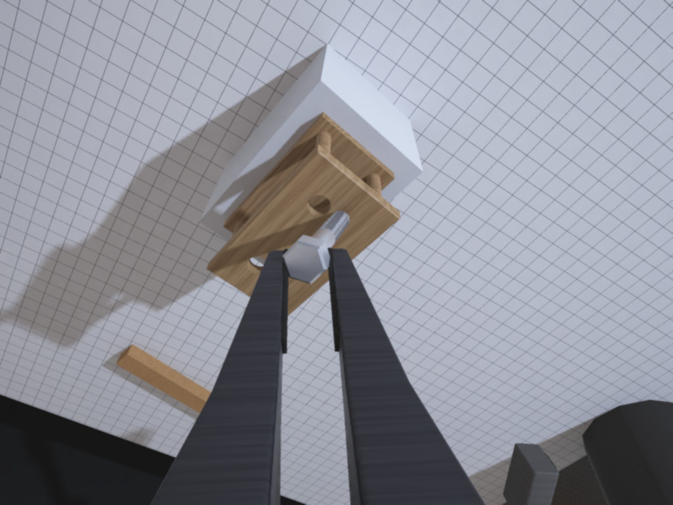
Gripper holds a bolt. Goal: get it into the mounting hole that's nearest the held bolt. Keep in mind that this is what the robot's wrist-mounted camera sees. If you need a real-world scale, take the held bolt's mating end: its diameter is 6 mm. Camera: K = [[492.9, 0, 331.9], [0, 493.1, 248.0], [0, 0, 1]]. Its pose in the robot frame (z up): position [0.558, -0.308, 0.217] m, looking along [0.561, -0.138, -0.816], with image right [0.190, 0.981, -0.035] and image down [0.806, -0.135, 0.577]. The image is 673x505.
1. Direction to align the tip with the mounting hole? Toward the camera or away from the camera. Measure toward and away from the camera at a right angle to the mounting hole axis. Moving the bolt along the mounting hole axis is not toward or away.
toward
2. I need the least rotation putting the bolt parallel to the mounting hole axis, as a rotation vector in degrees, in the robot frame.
[-6, 20, 0]
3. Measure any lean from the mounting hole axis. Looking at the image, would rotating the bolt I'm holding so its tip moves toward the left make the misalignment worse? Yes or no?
No
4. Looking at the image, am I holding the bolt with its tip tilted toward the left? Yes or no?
No
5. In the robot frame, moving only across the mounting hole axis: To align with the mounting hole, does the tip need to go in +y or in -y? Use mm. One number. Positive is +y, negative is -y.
-6
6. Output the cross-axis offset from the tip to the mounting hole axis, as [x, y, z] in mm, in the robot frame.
[-4.9, -5.9, 0.0]
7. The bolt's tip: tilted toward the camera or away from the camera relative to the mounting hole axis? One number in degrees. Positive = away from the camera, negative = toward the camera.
18
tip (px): (340, 219)
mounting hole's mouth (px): (319, 205)
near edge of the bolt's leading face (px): (341, 210)
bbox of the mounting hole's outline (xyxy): [307, 195, 330, 215]
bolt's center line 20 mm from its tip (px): (327, 235)
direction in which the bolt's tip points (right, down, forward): [0.20, -0.27, 0.94]
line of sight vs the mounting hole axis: 30 deg
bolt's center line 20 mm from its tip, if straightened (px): (338, 257)
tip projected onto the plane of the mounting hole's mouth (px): (340, 216)
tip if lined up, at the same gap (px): (318, 209)
